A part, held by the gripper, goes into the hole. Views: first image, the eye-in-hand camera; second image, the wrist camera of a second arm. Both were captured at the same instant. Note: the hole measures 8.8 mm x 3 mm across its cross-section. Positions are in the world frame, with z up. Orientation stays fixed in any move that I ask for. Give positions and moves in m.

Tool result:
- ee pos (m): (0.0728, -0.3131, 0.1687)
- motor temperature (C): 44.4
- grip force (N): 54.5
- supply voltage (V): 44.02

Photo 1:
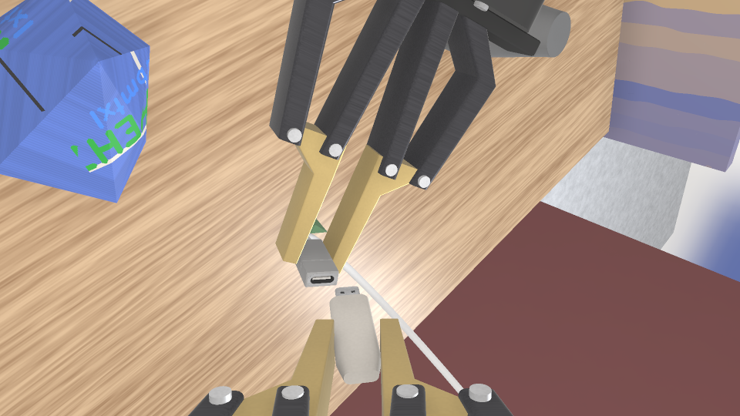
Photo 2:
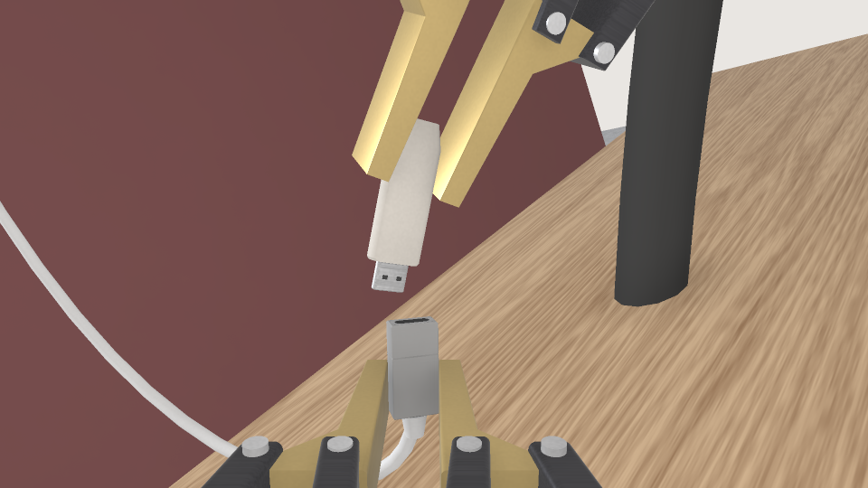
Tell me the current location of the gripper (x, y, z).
(0.0728, -0.3131, 0.1687)
